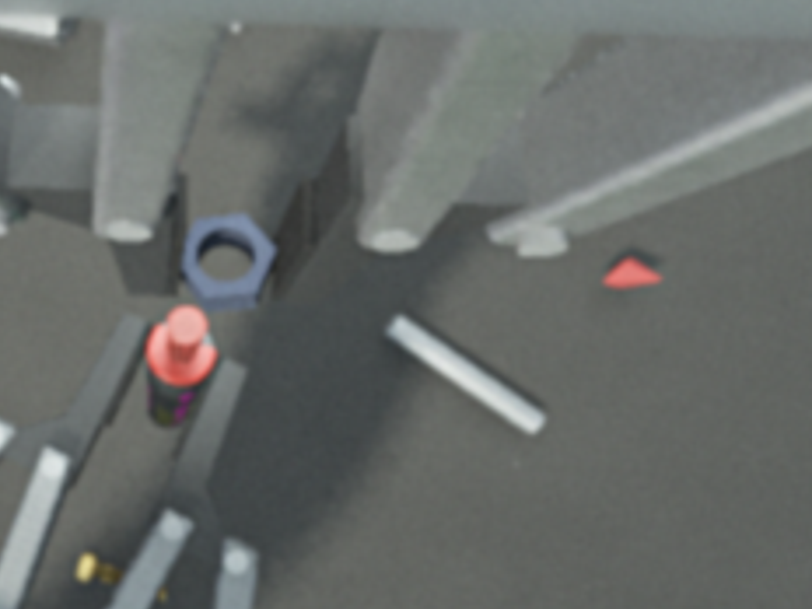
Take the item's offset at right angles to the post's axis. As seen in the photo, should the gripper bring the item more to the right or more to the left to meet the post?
It should bring it more to the left.
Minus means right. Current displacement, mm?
-4 mm
